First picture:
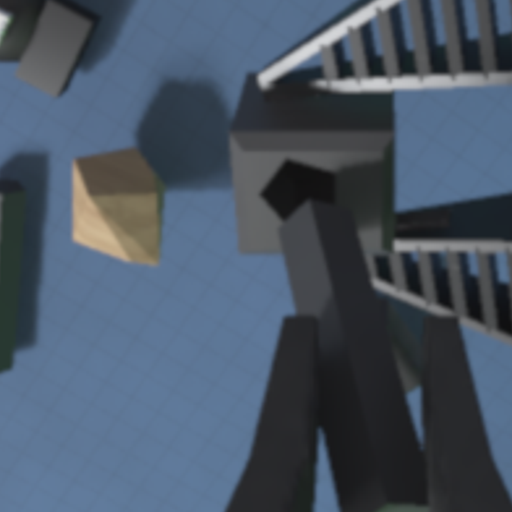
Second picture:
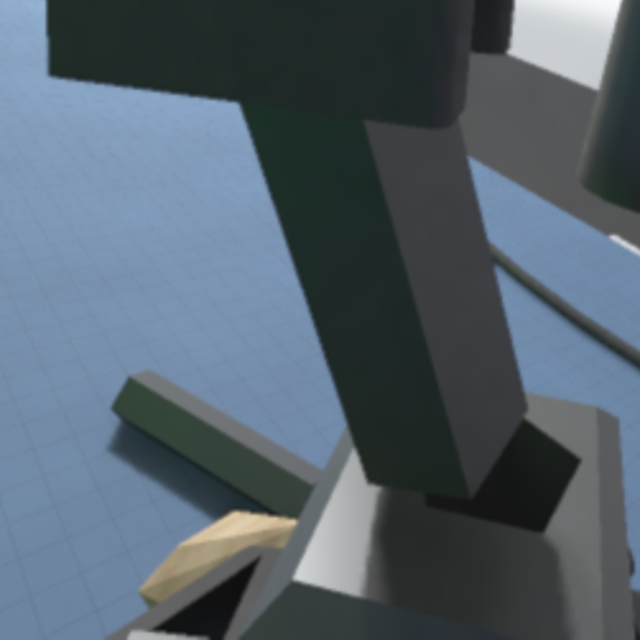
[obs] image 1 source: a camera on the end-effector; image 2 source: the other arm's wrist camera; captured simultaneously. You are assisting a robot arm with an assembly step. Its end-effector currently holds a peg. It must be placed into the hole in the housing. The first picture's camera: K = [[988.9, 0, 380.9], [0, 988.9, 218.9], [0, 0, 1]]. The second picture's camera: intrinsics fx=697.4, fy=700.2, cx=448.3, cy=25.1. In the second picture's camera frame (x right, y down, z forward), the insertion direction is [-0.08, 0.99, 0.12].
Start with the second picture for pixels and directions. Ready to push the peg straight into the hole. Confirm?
Not yet. Tilt the peg's rear end 16° right and 11° farther from the camera, pivoting on its leading end. Roll it 8° counterclockwise, as seen from its rear end. Move the peg 4.5 mm right and 2.4 mm farther from the camera. Then guide it straight in.
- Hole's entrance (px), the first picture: [301, 194]
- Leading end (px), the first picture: [316, 227]
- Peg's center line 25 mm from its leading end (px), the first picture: [344, 336]
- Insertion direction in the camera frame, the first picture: [-0.01, -0.49, 0.87]
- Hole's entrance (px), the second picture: [494, 460]
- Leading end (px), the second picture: [442, 424]
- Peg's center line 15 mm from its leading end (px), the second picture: [396, 267]
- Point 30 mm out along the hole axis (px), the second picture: [529, 110]
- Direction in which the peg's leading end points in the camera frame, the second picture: [0.22, 0.93, 0.28]
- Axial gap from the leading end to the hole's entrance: 4.4 mm
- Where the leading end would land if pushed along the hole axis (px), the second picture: [437, 474]
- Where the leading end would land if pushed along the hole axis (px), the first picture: [317, 215]
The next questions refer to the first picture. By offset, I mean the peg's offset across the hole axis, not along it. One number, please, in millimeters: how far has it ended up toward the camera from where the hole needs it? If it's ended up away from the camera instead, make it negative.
-3.8 mm
